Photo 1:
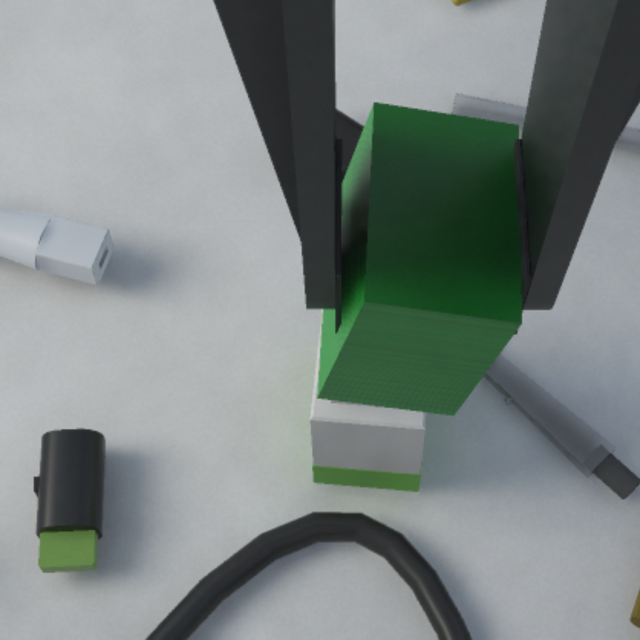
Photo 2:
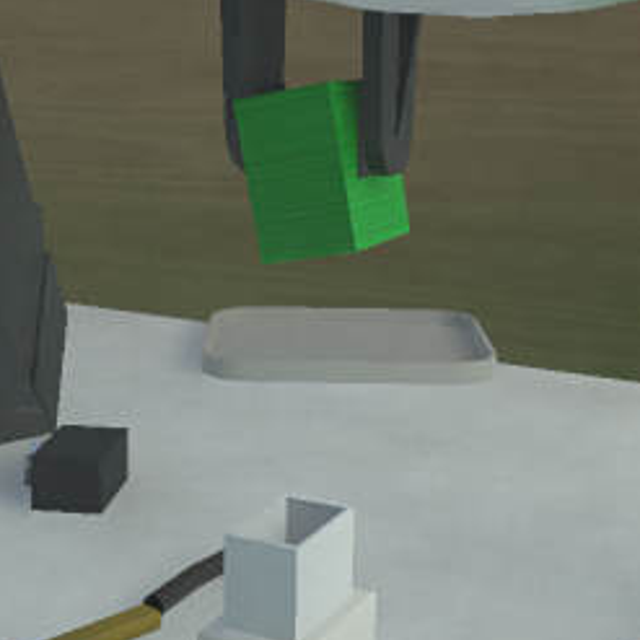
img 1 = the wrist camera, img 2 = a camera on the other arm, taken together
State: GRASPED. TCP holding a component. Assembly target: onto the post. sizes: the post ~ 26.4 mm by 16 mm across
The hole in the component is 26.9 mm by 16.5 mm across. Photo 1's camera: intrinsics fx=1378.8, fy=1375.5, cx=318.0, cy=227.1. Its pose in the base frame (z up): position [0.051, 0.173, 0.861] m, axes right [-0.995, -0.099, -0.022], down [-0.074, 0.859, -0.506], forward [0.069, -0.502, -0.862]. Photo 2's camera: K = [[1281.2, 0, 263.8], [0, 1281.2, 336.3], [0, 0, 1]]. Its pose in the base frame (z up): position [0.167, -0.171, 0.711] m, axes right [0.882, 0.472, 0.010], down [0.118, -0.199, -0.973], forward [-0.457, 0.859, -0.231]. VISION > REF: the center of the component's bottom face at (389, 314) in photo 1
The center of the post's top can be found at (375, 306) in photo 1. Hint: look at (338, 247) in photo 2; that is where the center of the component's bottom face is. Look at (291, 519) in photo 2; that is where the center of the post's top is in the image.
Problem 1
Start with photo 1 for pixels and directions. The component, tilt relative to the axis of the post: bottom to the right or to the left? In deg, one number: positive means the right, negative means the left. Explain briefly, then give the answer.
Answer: Bottom at (389, 314)
30 mm back along its center line: (438, 222)
If it were straight, that would be at (393, 217)
The difference has a component of 44.6 px to the right
At about 7.22 px/mm, that's 44.6 / 7.22 = 6.2 mm
Its back end leans asin(6.2 / 30) = 12° that way, so its bottom points to the left
Answer: -12

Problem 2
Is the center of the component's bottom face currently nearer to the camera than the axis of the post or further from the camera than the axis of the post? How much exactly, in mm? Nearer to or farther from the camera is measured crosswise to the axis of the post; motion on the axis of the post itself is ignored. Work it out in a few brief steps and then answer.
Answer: Photo 1: bottom at (389, 314), post at (375, 306)
Photo 2: bottom at (338, 247), post at (291, 519)
Let g be the gap along the axis, d the offset away from photo 1's camera, and s the offset to the right in photo 1
s ≈ 2.5 mm
In photo 1 it looks -1.3 mm out along the axis: 0.46 g + 0.89 d - 0.01 s = -1.3
In photo 2 it looks 57.6 mm out along the axis: 0.93 g - 0.33 d + 0.15 s = 57.6
Solving: g = 51.6 mm, d = -28.1 mm
Answer: nearer, 28.1 mm

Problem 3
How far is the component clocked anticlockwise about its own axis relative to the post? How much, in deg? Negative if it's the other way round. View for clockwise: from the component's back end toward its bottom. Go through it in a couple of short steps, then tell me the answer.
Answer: Across its bottom, its midline runs from (322, 305) to (454, 323)
Matched to the post, that would run from (323, 303) to (454, 325)
So it's rolled about 2° anticlockwise
Answer: 2

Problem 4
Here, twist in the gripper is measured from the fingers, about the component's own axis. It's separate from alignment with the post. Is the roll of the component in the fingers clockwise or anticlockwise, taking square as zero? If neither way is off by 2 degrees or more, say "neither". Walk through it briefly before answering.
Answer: Across its bottom, its midline runs from (322, 305) to (454, 323)
Square in the fingers, that would run from (322, 308) to (454, 320)
So it's rolled about 3° clockwise
Answer: clockwise
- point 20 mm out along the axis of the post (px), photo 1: (376, 257)
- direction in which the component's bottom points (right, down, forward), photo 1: [-0.18, 0.48, 0.86]
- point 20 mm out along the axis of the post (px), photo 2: (292, 425)
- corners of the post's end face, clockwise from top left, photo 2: (224, 534), (285, 493), (354, 506), (297, 549)
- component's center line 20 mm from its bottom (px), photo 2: (322, 154)
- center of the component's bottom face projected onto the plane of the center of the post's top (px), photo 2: (333, 476)
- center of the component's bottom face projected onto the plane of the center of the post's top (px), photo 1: (383, 436)

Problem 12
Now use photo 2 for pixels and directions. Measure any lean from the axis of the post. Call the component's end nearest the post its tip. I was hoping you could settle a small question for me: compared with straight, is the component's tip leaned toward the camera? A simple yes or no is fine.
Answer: Yes

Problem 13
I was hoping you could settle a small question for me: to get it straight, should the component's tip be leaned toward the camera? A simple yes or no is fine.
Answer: No
